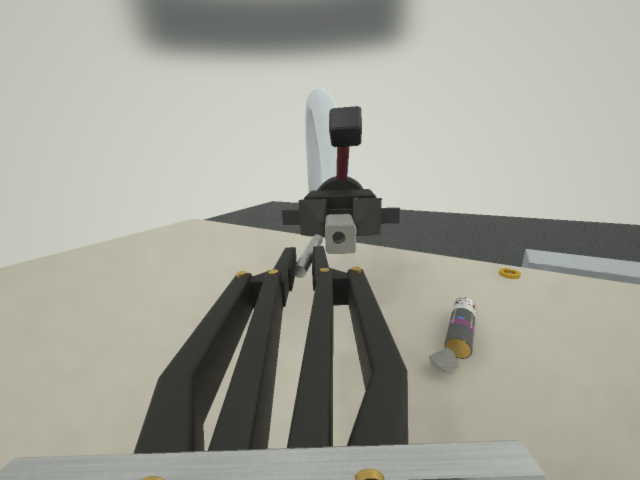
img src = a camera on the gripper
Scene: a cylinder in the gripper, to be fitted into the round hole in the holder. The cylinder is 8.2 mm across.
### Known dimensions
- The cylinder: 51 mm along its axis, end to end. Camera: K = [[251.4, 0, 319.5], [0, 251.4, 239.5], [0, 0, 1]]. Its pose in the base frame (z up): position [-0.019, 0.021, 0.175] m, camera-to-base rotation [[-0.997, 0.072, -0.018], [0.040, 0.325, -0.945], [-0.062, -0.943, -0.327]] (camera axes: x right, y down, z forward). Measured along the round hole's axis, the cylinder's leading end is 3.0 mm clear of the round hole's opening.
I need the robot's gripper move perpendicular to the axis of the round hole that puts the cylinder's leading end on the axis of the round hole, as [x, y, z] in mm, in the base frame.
[-16.1, 1.2, -0.7]

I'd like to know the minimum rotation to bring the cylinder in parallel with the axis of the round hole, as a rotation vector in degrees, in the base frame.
[4, -1, 10]

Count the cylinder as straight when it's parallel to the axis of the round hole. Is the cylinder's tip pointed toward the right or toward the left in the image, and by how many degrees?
Toward the right, 10°

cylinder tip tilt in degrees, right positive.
10

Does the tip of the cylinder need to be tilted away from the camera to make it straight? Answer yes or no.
yes
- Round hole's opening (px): (338, 238)
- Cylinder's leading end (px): (317, 239)
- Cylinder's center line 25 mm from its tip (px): (309, 253)
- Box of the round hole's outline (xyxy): [332, 231, 345, 244]
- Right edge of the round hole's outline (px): (345, 238)
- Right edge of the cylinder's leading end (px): (322, 239)
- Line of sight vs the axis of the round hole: 17°
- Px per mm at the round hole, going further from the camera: 1.2
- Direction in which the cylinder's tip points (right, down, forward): [0.20, -0.37, 0.91]
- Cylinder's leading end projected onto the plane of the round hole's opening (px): (317, 238)
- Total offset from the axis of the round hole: 16.2 mm
